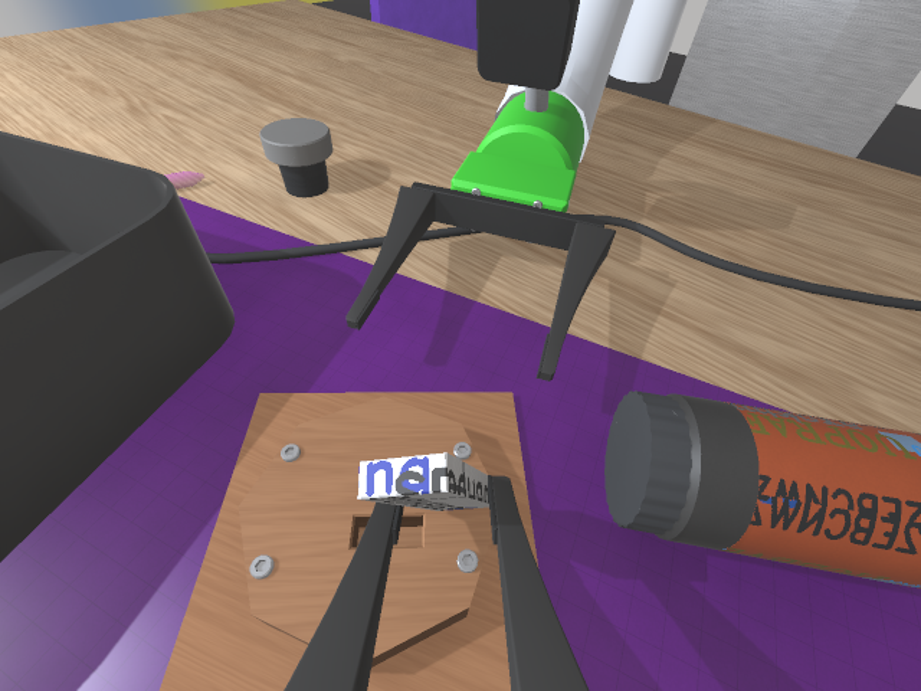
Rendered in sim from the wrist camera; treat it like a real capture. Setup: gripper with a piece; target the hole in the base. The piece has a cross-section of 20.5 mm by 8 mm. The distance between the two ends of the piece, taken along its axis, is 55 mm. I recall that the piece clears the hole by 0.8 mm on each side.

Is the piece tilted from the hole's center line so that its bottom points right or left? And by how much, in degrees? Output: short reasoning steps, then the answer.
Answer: Bottom at (467, 495)
50 mm back along its center line: (409, 478)
If it were straight, that would be at (480, 411)
The difference has a component of 73.2 px left
At about 4.32 px/mm, that's 73.2 / 4.32 = 16.9 mm
Its tail end leans asin(16.9 / 50) = 20° that way, so its bottom points right
So: Right, 20°
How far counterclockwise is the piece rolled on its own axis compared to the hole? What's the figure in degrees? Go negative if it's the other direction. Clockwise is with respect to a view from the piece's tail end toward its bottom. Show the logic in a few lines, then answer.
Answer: Across its bottom, its midline runs from (467, 484) to (468, 507)
Matched to the hole, that would run from (466, 484) to (468, 507)
So it's rolled about 1° clockwise
So: -1
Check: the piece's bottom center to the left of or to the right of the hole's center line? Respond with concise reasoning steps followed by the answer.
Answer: Bottom at (467, 495), hole at (388, 530)
Gap along the axis ≈ 7.0 mm
Pushed straight in, it lands at (466, 504)
Its miss has a component of 78.9 px right
Scale that way ≈ 3.03 px/mm
Offset = 78.9 / 3.03 = 26.0 mm
So: Right
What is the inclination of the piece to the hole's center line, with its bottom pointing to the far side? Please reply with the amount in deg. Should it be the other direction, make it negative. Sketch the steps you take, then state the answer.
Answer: Bottom at (467, 495)
50 mm back along its center line: (409, 478)
If it were straight, that would be at (480, 411)
The difference has a component of 53.7 px to the near side
At about 3.89 px/mm, that's 53.7 / 3.89 = 13.8 mm
Its tail end leans asin(13.8 / 50) = 16° that way, so its bottom points to the far side
So: +16
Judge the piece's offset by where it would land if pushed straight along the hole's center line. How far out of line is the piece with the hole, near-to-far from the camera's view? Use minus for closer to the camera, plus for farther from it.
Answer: +7.2 mm
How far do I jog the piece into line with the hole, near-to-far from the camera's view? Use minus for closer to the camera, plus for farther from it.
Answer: -7.2 mm
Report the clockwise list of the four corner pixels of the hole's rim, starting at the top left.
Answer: (355, 516), (422, 514), (422, 545), (351, 547)
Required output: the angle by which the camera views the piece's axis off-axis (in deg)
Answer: 16°
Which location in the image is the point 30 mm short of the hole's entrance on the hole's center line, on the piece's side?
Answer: (379, 492)
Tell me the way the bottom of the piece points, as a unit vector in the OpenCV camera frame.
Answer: [0.27, 0.39, 0.88]
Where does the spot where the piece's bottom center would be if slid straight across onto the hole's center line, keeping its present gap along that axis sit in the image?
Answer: (386, 522)
